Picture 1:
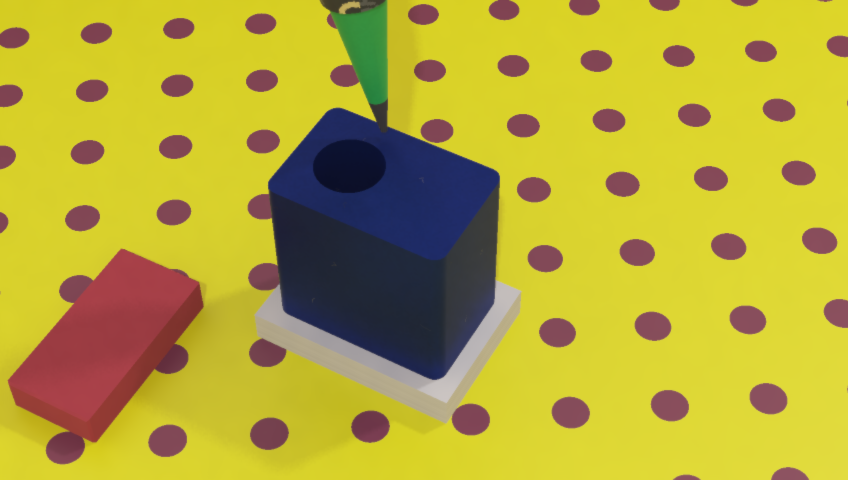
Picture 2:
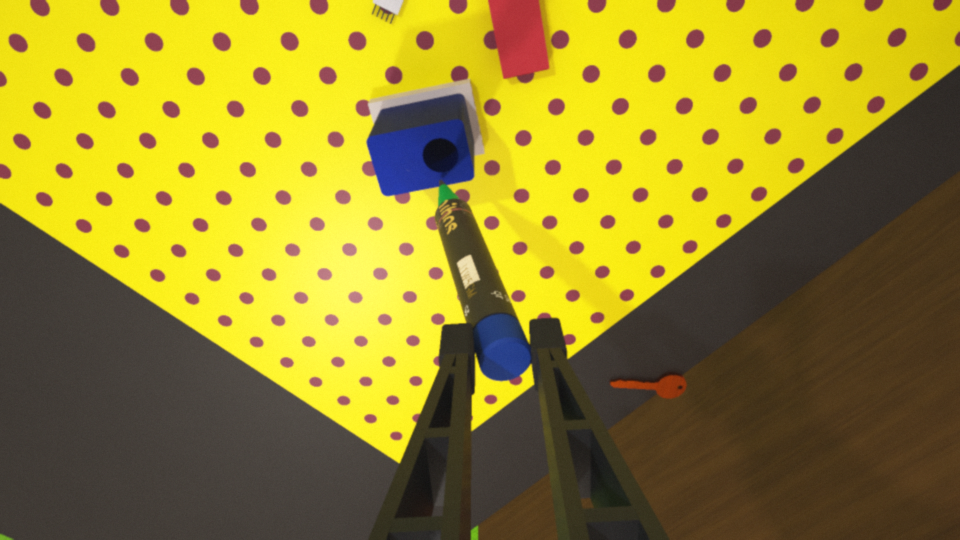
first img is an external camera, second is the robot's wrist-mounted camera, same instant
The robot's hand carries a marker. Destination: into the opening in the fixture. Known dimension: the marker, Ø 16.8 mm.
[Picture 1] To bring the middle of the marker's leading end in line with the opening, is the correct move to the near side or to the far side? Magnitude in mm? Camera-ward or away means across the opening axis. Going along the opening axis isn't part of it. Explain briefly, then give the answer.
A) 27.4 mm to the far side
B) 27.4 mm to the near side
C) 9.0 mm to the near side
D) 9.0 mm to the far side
Picture 1: leading end at (384, 130), opening at (349, 165)
Picture 2: leading end at (440, 181), opening at (440, 155)
Let g be the gap along the axis, d the offset away from picture 1's camera, and s the offset to the right in picture 1
s ≈ 8.8 mm
In picture 1 it looks 8.0 mm out along the axis: 0.68 g + 0.73 d - 0.01 s = 8.0
In picture 2 it looks 1.9 mm across the axis (right is positive): 0.8 d - 0.6 s = 1.9
Solving: g = 2.3 mm, d = 9.0 mm
=> C
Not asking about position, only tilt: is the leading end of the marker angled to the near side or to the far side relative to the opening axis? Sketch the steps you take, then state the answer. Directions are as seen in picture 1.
Leading end at (384, 130)
30 mm back along its center line: (363, 29)
If it were straight, that would be at (380, 38)
The difference has a component of 11.8 px to the far side
At about 2.98 px/mm, that's 11.8 / 2.98 = 4.0 mm
Its back end leans asin(4.0 / 30) = 8° that way, so its leading end points to the near side
=> near side
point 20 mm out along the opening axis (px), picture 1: (345, 106)
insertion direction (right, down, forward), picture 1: [0.00, 0.64, 0.77]
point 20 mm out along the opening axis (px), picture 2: (438, 170)
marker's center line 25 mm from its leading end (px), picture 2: (448, 201)
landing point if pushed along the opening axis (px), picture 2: (441, 179)
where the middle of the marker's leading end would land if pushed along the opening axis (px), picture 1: (384, 137)
